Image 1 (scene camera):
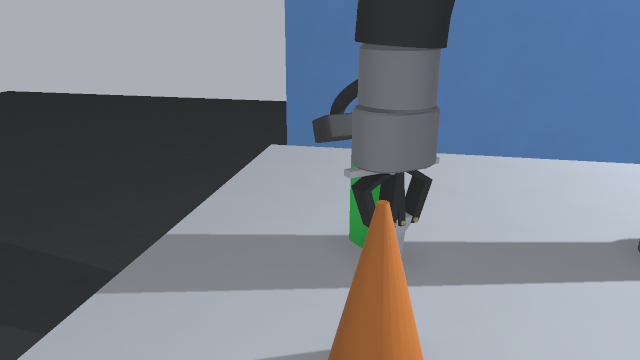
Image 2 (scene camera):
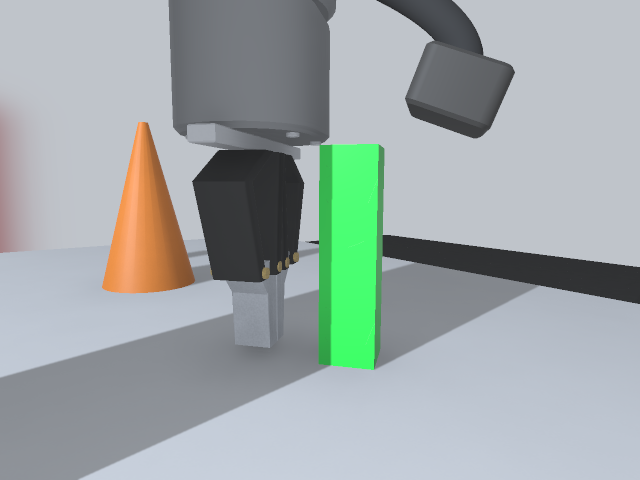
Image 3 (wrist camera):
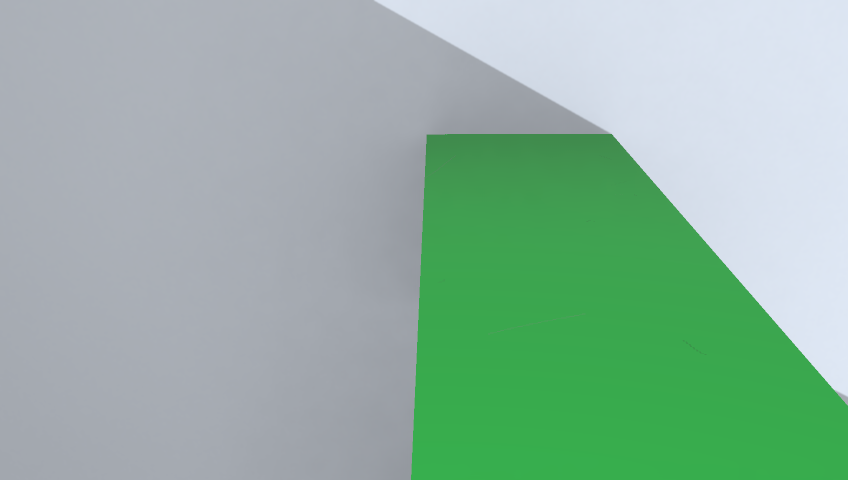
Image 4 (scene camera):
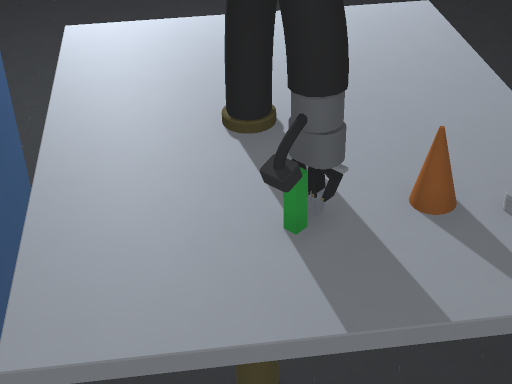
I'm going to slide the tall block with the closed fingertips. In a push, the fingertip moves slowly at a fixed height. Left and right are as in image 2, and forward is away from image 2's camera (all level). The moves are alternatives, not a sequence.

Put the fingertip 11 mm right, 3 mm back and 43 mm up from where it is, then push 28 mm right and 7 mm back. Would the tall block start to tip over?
Yes

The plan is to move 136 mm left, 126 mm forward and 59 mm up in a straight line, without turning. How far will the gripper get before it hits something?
About 142 mm

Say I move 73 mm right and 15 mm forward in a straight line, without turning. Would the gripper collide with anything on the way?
Yes.
